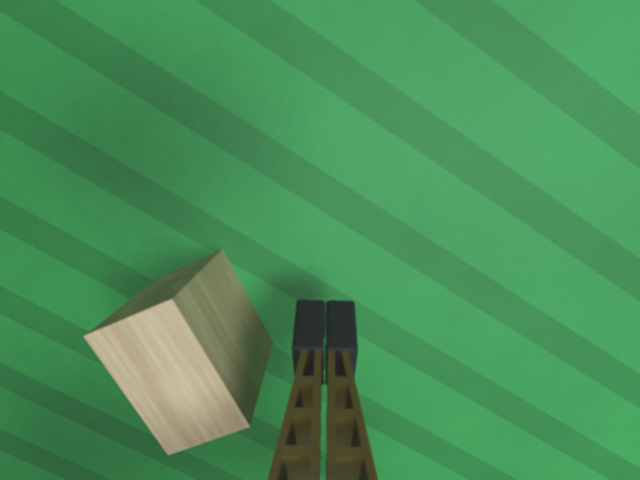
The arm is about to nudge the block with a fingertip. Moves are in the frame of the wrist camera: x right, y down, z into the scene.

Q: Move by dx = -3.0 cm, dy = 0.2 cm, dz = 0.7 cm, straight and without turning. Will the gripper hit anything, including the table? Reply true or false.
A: true

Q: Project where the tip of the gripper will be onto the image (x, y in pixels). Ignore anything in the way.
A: (235, 321)

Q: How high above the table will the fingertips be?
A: 1.3 cm
